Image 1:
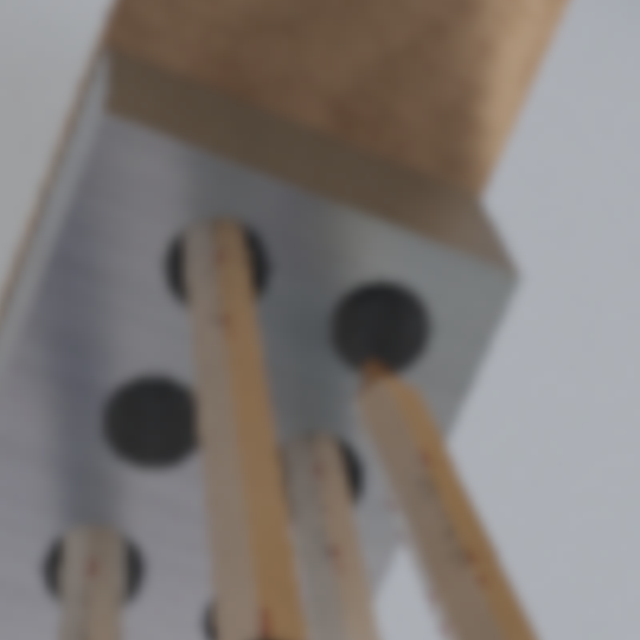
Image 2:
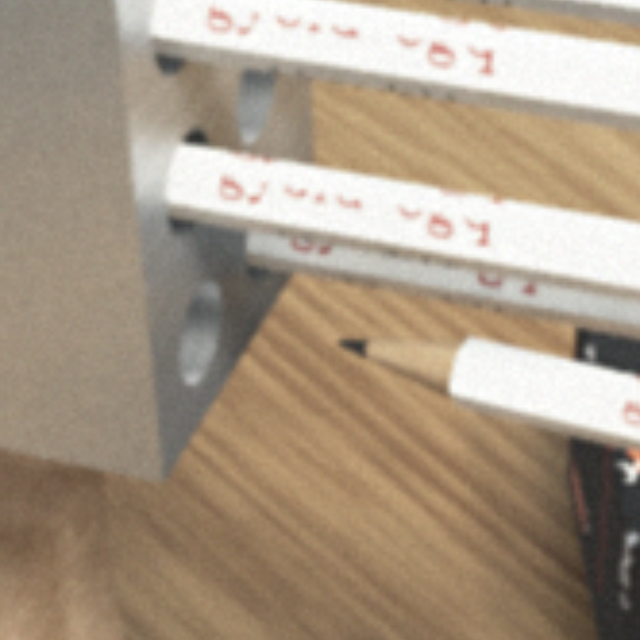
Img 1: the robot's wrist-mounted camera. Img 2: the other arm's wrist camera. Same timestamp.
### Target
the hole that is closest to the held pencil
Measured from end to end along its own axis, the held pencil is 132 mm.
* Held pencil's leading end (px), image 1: (366, 360)
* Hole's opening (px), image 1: (380, 329)
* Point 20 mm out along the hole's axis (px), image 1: (401, 395)
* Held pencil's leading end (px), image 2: (339, 341)
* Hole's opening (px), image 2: (200, 331)
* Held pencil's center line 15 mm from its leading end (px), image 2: (477, 375)
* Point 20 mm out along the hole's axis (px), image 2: (386, 368)
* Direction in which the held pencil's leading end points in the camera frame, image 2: [-0.93, -0.22, 0.31]
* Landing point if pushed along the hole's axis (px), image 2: (212, 317)
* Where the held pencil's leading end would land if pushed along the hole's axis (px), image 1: (354, 316)
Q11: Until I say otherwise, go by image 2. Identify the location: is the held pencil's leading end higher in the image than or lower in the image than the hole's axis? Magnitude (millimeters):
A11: 2 mm higher
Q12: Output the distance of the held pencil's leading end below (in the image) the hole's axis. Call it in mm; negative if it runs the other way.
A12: -2
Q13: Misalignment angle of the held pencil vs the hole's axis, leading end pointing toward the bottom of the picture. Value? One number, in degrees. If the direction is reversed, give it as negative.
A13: -2
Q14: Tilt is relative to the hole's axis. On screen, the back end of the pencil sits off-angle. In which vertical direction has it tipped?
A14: Down
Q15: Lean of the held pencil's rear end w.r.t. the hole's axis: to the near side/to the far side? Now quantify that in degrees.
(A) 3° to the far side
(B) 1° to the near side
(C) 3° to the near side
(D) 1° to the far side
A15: C
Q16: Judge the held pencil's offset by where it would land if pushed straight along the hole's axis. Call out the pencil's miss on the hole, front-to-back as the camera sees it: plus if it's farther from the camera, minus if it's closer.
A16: +3 mm
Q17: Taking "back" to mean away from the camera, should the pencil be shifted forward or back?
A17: forward
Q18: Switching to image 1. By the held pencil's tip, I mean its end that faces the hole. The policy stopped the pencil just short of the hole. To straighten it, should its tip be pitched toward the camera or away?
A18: Its tip should be pitched away from the camera.
